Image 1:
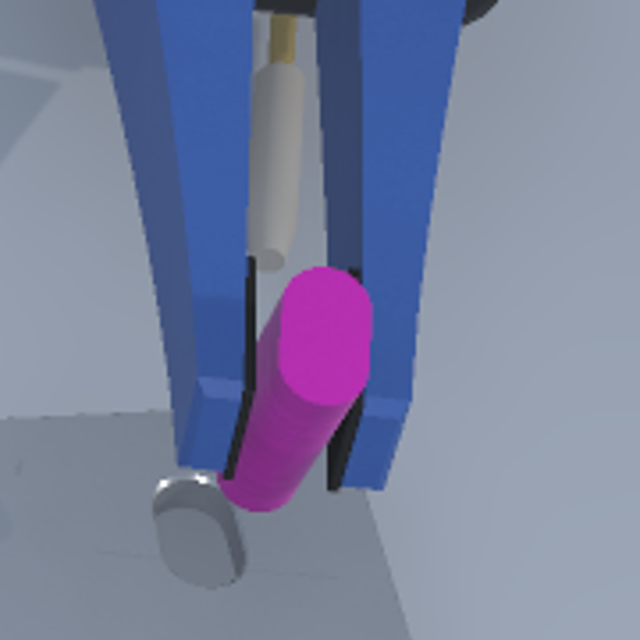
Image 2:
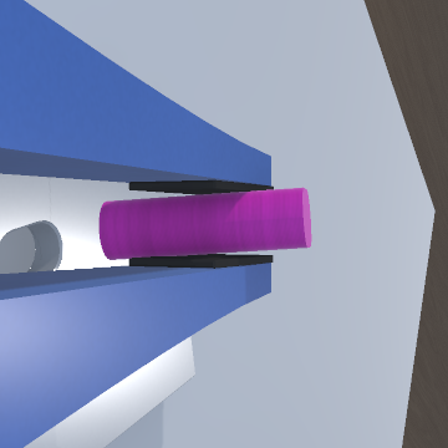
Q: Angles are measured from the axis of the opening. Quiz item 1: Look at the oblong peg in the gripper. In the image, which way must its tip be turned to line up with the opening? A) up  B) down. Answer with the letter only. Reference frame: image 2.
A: A
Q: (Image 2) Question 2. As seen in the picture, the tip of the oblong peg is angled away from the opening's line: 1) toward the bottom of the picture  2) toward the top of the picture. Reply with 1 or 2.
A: 1
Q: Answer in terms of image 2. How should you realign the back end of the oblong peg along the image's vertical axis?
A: Tilt it down
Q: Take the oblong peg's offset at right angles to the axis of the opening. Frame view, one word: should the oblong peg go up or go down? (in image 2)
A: down
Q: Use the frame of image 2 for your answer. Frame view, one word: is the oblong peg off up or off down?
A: up
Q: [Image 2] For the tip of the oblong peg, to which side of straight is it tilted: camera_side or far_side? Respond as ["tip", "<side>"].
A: ["tip", "camera_side"]
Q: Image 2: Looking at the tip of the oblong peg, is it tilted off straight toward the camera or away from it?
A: Toward
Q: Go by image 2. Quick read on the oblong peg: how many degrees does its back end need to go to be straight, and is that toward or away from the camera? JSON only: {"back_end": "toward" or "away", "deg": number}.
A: {"back_end": "toward", "deg": 17}
